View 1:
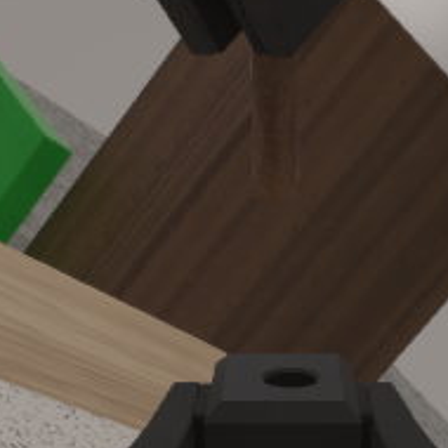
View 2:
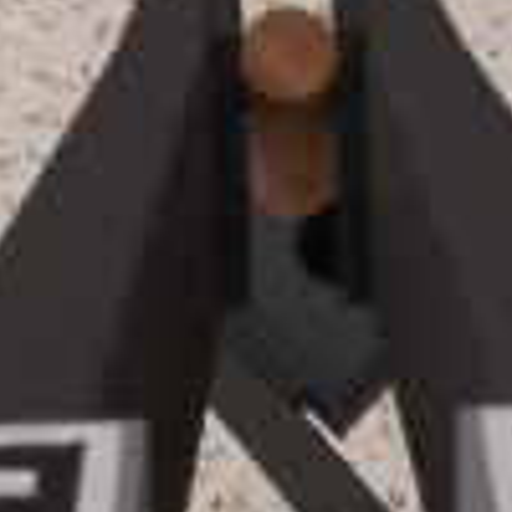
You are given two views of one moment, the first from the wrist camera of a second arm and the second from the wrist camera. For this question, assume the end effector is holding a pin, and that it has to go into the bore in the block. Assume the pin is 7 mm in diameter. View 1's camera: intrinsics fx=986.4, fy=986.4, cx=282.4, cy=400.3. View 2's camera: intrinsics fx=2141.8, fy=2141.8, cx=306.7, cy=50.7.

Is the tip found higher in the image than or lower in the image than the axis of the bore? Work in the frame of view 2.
Higher
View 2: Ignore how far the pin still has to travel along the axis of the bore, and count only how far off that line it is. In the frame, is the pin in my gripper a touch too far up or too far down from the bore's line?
up
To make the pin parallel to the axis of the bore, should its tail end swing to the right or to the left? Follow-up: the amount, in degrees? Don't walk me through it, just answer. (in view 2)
0 deg
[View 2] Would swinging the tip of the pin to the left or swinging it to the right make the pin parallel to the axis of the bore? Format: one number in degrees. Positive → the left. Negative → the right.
0
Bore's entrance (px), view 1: (291, 377)
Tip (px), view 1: (274, 195)
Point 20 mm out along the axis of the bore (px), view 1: (291, 253)
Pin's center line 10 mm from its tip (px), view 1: (275, 128)
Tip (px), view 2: (292, 181)
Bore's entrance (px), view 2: (338, 242)
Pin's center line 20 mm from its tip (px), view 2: (290, 131)
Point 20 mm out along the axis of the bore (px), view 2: (341, 207)
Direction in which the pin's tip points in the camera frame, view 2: [0.00, 0.27, 0.96]
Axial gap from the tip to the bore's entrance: 28 mm
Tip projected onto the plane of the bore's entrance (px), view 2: (294, 234)
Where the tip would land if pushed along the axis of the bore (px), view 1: (275, 369)
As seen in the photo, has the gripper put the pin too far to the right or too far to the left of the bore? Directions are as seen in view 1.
It has put it too far to the left.
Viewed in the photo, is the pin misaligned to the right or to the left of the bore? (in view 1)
Left
